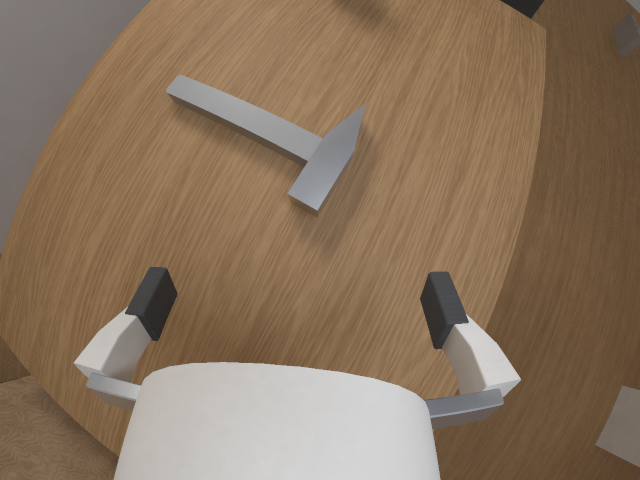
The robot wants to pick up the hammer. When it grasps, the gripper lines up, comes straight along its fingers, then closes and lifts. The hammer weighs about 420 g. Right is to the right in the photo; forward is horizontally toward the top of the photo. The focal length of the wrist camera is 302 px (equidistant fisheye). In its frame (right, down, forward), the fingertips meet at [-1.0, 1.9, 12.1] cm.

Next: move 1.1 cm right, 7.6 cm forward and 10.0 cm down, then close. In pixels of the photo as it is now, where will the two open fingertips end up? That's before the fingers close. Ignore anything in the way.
[251, 184] and [389, 186]

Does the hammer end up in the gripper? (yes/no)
yes

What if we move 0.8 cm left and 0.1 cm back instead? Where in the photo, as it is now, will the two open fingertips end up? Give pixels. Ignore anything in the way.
[158, 282] and [405, 289]

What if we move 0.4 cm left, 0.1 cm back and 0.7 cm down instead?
[171, 283] and [409, 288]
